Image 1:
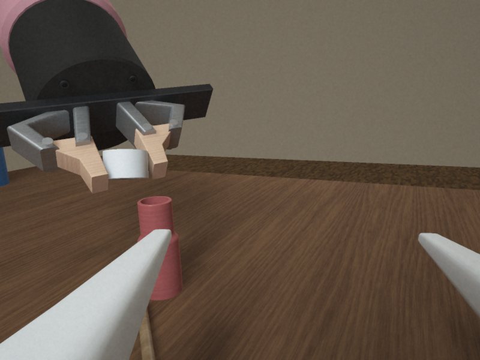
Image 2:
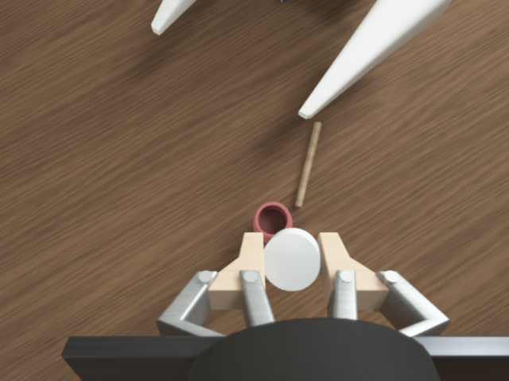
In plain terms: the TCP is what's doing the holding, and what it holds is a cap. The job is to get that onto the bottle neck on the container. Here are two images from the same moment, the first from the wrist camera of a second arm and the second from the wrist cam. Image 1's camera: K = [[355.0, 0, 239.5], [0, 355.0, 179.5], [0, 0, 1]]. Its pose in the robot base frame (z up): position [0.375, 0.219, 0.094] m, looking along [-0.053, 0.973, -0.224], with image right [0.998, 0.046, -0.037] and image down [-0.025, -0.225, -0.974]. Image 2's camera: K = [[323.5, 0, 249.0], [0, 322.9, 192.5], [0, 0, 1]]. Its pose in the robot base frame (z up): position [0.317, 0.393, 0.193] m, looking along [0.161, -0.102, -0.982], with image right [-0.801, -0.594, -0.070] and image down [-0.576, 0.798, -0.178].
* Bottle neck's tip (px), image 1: (154, 200)
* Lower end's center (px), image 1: (126, 179)
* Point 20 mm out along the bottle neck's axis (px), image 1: (150, 159)
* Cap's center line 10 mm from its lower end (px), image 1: (125, 159)
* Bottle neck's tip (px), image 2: (272, 219)
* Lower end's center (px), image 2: (293, 254)
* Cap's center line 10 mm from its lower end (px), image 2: (291, 259)
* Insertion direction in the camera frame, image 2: [0.07, 0.18, 0.98]
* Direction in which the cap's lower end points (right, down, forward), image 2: [0.21, -0.03, 0.98]
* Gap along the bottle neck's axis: 9.3 mm
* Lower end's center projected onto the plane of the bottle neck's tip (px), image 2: (291, 253)
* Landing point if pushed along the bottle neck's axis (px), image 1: (128, 197)
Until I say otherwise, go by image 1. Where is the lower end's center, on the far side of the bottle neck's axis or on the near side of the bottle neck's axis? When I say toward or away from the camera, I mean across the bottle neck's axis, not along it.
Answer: Far side
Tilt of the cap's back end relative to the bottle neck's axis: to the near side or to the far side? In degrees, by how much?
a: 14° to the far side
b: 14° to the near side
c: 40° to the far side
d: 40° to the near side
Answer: a
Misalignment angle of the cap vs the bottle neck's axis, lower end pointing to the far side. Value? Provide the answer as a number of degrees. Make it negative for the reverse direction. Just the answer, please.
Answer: -14
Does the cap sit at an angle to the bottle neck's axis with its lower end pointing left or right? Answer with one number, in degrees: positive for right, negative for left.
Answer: -4
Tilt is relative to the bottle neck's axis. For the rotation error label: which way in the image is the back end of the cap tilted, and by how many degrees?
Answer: Right, 4°
